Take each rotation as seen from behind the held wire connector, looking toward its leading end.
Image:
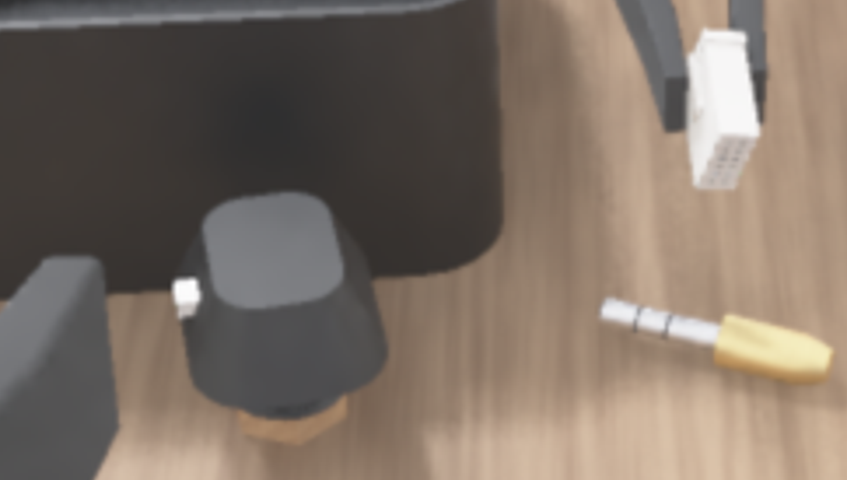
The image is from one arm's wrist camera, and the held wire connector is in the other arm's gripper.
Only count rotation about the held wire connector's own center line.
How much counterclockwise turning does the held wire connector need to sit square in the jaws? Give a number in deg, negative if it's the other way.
-12.0
